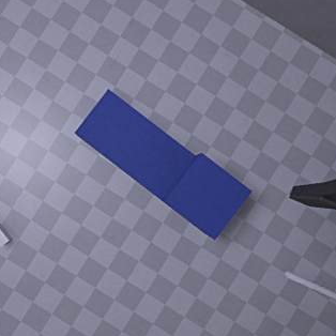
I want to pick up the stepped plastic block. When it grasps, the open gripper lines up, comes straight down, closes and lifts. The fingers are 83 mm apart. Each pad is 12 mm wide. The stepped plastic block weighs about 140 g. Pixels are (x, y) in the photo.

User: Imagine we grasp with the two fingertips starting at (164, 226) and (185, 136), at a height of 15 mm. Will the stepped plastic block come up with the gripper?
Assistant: No
